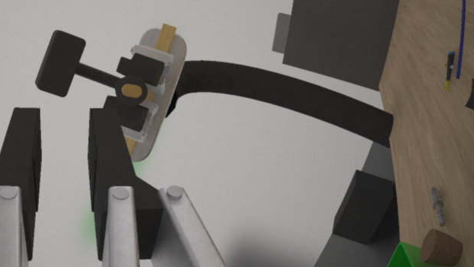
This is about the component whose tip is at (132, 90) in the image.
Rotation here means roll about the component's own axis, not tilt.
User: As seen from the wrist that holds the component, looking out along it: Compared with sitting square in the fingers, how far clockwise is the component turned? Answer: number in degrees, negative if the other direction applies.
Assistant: 10
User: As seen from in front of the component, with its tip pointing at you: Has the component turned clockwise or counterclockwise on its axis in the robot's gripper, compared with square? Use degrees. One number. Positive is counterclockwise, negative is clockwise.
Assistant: 10
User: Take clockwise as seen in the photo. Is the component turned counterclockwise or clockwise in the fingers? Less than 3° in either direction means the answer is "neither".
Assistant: Counterclockwise
